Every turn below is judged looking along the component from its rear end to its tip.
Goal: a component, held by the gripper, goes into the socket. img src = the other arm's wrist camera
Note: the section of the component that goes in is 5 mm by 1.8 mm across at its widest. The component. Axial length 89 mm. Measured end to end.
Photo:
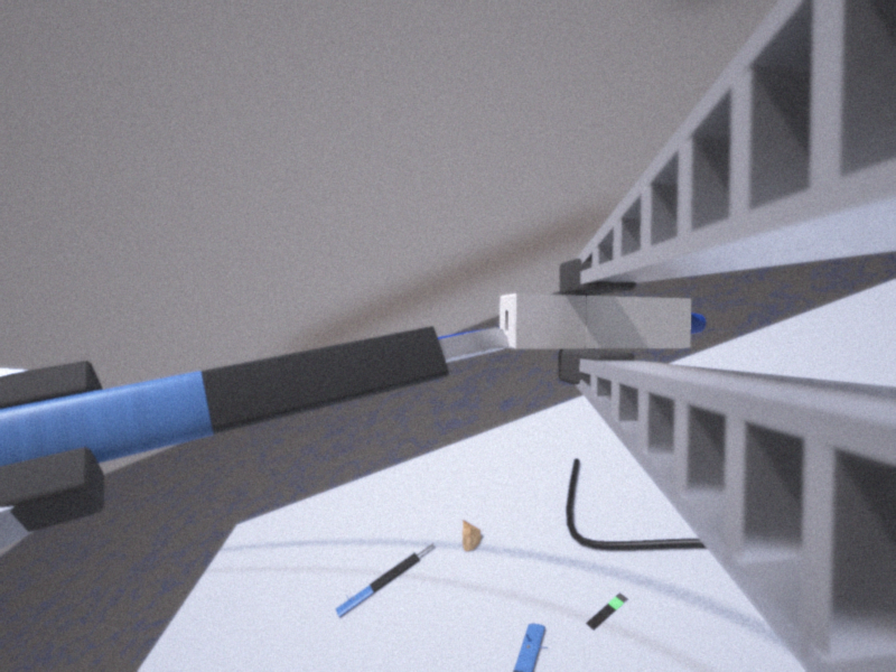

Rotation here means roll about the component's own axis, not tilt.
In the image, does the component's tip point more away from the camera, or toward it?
away

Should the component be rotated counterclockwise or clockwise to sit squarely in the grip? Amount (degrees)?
counterclockwise, 23°
